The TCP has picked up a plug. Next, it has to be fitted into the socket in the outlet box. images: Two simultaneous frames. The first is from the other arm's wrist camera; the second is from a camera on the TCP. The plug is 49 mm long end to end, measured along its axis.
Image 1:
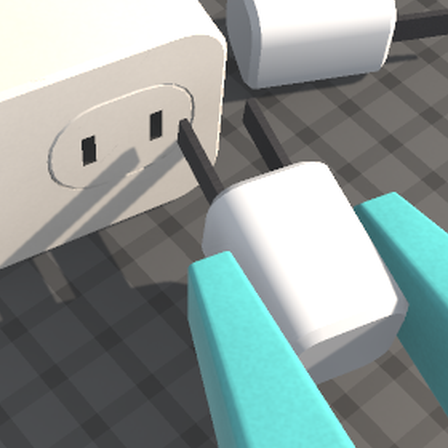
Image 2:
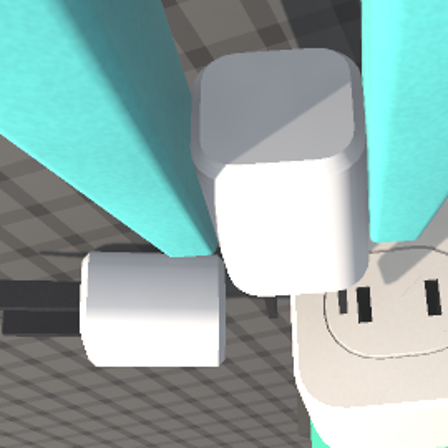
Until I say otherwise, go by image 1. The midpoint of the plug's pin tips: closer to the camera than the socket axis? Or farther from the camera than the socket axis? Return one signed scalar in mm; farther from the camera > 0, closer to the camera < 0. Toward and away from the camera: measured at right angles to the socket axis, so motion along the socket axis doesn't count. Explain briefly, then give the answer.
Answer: Image 1: tip at [214, 118], socket at [122, 138]
Image 2: tip at [308, 302], socket at [398, 301]
Let g be the gap along the axis, d the offset away from image 1's camera, and s the offset to the right in image 1
s ≈ 15.2 mm
In image 1 it looks 5.4 mm out along the axis: 0.82 g + 0.57 d - 0.03 s = 5.4
In image 2 it looks 1.2 mm out along the axis: 0.45 g + 0.83 d - 0.33 s = 1.2
Solving: g = 3.1 mm, d = 5.8 mm
Final answer: 5.8
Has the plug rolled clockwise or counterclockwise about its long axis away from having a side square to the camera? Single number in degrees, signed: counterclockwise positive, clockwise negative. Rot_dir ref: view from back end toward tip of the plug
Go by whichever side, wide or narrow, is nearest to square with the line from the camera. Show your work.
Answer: Across its tip, its midline runs from [177, 130] to [250, 106]
Square to the camera, that would run from [178, 137] to [250, 98]
So it's rolled about 21° clockwise
Final answer: -21
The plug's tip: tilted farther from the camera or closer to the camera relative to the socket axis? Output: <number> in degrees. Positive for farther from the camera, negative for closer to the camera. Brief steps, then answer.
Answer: If it were straight, the plug would be seen about 57° from end-on
It's seen about 59° from end-on
Its back end leans 59 - 57 = 2° farther from the camera, so its tip points closer to the camera
Final answer: -2
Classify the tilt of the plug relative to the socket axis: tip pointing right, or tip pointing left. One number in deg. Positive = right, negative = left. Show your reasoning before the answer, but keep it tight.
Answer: Tip at [214, 118]
30 mm back along its center line: [290, 257]
If it were straight, that would be at [302, 247]
The difference has a component of 14.9 px left
At about 6.18 px/mm, that's 14.9 / 6.18 = 2.4 mm
Its back end leans asin(2.4 / 30) = 5° that way, so its tip points right
Final answer: 5
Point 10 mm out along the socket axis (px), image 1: [148, 180]
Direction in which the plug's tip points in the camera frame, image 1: [-0.40, -0.79, 0.47]
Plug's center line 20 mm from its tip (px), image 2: [297, 237]
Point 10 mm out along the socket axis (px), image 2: [396, 274]
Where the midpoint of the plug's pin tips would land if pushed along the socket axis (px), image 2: [310, 309]
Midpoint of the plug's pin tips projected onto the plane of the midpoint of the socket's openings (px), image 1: [206, 107]
